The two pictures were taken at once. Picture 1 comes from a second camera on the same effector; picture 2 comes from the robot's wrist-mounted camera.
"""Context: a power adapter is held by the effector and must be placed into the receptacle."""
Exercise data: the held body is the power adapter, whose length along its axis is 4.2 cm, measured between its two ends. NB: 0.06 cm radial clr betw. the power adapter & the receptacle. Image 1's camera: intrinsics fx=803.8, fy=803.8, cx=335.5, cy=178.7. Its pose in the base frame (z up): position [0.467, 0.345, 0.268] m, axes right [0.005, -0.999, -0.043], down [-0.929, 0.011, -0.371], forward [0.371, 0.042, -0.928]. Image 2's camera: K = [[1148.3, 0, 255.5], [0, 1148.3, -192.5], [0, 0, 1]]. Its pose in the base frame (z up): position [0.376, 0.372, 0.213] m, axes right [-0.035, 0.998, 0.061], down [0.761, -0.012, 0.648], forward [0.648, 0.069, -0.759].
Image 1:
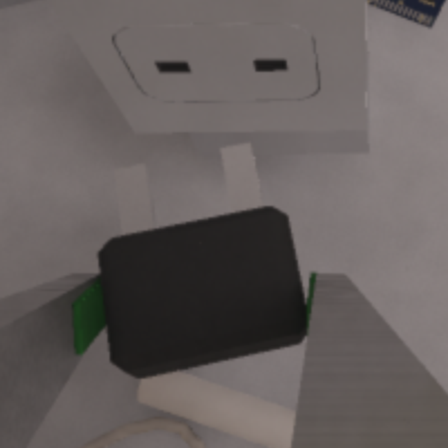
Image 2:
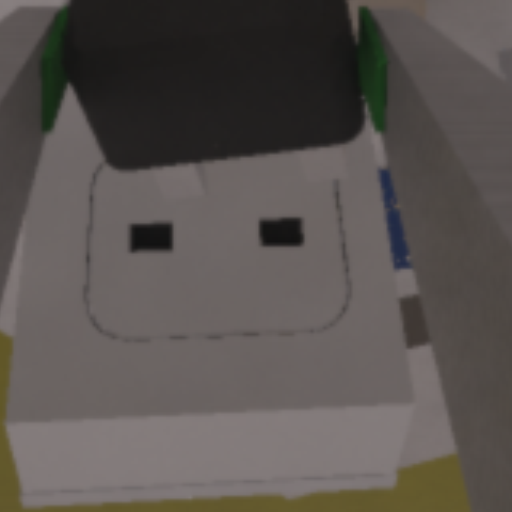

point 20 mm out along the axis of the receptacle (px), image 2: [218, 168]
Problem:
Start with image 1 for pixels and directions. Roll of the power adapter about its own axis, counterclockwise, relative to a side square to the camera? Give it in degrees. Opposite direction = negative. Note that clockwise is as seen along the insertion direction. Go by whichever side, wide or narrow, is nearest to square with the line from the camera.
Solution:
6
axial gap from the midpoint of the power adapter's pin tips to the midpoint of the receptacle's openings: 24.2 mm
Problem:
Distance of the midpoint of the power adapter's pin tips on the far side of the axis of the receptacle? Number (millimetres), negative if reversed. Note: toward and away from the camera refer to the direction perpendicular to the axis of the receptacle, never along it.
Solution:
-3.3
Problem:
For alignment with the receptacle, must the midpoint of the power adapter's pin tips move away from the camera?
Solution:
yes
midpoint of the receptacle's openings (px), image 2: [216, 234]
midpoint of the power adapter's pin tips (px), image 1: [183, 157]
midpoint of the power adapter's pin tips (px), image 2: [256, 179]
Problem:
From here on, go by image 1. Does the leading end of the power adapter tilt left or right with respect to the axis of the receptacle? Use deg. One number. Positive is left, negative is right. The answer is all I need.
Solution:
13
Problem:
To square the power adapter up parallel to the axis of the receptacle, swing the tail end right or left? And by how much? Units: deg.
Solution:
13° left
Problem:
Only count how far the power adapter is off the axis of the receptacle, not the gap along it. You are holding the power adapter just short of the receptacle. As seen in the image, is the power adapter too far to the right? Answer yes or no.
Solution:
No
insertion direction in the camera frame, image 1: [0.01, -0.93, 0.37]
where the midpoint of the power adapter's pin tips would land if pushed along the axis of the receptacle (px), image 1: [192, 56]
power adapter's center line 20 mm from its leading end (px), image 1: [198, 248]
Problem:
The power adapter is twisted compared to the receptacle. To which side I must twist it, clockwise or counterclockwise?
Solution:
Counterclockwise
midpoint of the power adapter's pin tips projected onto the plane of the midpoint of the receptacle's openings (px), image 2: [251, 259]
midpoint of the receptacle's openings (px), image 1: [221, 66]
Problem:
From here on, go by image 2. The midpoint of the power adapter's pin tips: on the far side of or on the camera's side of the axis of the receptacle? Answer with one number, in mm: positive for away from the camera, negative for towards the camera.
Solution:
-4.2
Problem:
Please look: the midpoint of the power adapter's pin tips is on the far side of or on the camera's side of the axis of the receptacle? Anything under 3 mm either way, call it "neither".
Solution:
camera's side
